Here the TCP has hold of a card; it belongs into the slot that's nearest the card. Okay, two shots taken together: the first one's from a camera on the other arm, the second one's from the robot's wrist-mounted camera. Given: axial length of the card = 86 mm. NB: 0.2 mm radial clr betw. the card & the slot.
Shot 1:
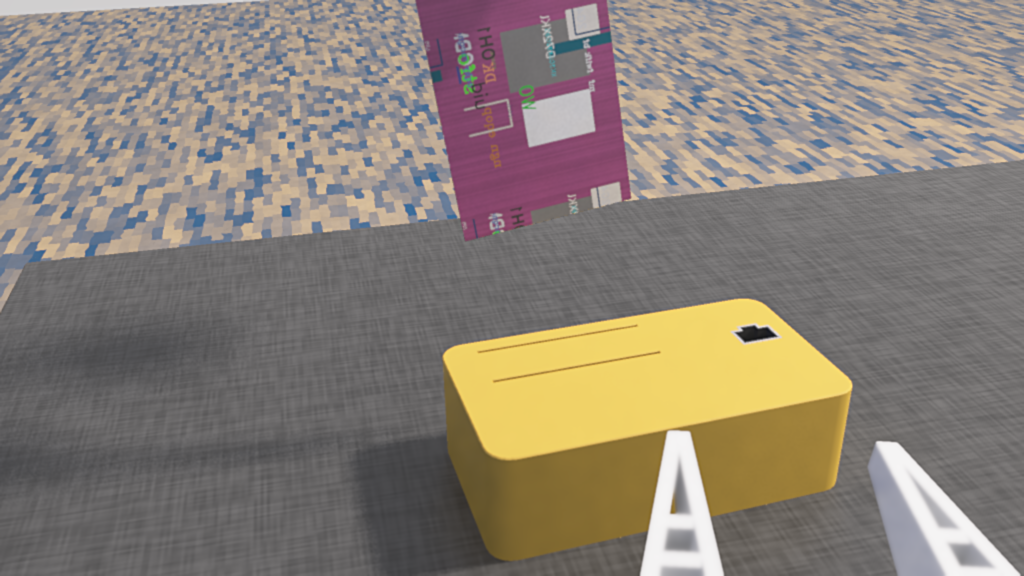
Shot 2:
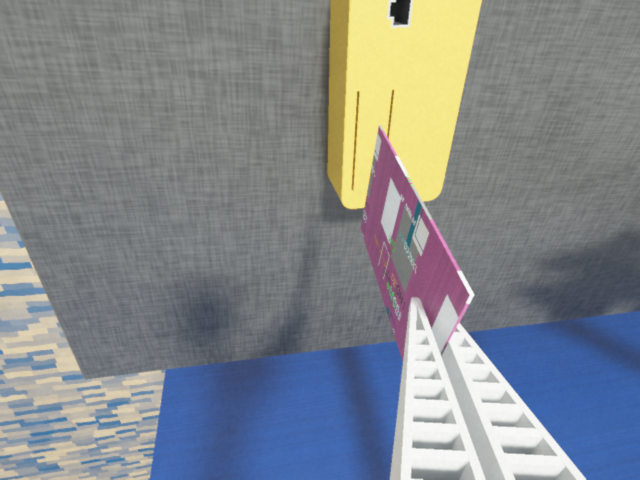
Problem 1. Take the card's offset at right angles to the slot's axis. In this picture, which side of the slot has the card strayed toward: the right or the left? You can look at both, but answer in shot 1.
It has strayed toward the left.
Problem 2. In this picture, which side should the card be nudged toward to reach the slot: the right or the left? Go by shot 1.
It should be nudged toward the right.
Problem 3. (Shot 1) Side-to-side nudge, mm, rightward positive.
3 mm
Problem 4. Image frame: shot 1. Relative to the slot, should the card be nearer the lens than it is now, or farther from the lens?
Nearer
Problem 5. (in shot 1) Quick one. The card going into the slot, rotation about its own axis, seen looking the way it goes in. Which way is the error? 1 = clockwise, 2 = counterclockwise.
1
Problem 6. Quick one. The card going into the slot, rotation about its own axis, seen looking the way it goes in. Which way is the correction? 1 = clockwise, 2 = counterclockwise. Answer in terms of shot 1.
2
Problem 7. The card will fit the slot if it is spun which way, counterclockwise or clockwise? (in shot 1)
counterclockwise
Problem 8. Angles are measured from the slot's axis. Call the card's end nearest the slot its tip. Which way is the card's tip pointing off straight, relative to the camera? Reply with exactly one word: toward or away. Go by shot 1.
toward
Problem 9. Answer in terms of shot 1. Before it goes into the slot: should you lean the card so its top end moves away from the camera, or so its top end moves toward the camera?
toward
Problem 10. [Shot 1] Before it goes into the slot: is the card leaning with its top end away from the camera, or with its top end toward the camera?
away
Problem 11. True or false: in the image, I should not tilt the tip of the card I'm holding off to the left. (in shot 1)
False
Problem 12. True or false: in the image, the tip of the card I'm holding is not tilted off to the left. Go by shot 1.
True
